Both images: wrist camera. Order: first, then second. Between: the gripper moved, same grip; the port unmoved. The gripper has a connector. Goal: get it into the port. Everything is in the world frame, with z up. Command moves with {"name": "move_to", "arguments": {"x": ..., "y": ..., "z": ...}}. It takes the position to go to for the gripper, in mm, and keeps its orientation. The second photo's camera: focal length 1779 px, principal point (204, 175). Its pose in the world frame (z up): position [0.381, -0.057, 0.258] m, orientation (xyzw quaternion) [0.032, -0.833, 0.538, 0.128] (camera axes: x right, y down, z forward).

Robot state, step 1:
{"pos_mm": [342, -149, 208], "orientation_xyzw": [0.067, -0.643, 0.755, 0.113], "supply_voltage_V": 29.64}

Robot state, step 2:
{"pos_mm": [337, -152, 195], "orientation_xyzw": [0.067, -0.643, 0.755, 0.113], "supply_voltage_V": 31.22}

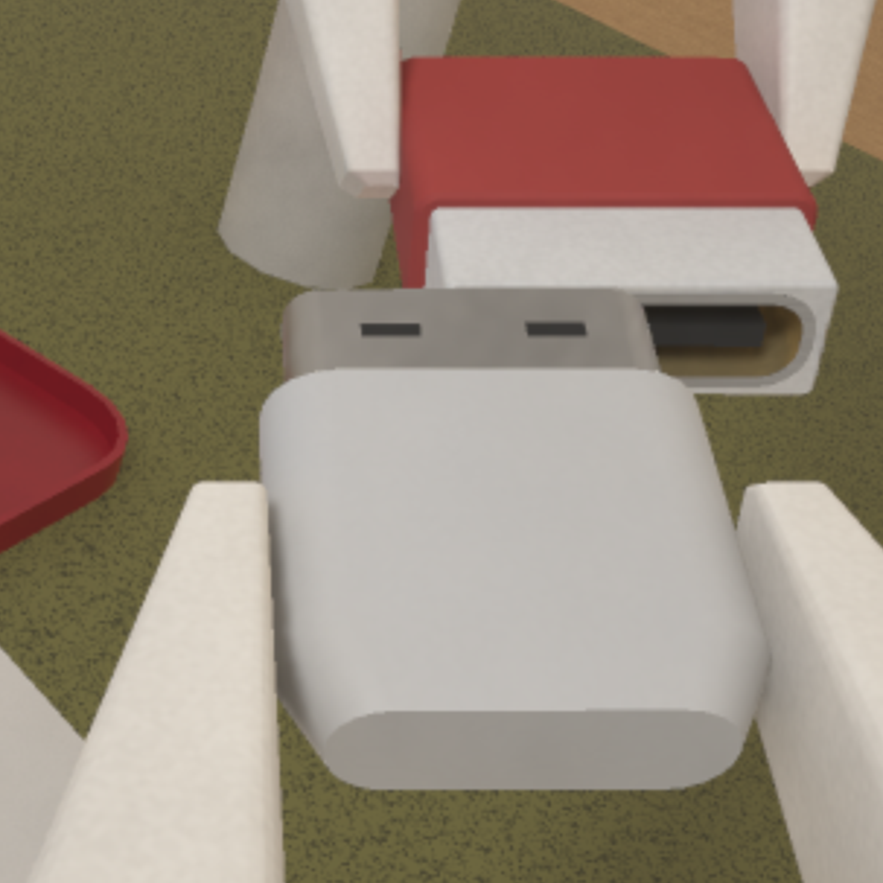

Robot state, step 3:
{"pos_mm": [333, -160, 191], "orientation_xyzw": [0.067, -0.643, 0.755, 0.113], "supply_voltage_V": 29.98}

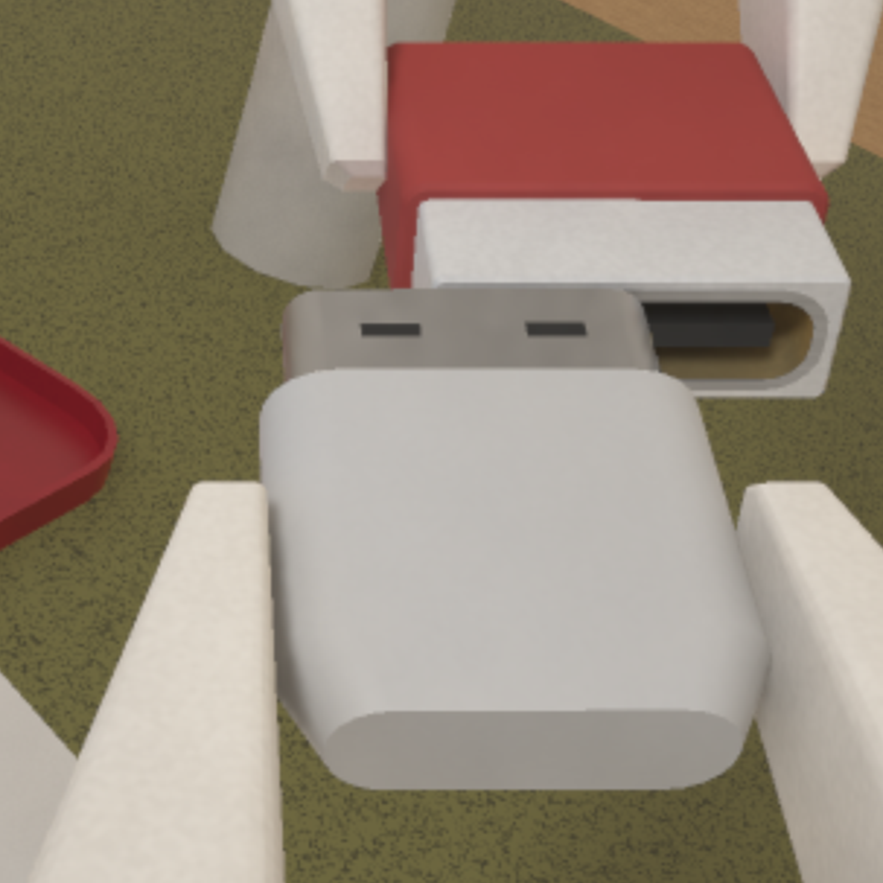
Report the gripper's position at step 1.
[342, -149, 208]
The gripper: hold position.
{"name": "move_to", "arguments": {"x": 333, "y": -160, "z": 191}}
